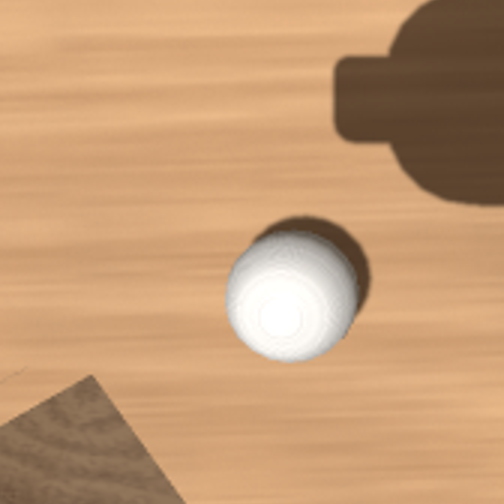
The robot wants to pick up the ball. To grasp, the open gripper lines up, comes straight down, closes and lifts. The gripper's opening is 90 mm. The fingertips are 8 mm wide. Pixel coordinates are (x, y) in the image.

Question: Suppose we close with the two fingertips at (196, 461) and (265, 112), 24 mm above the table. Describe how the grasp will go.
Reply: It slips out as the fingers close.
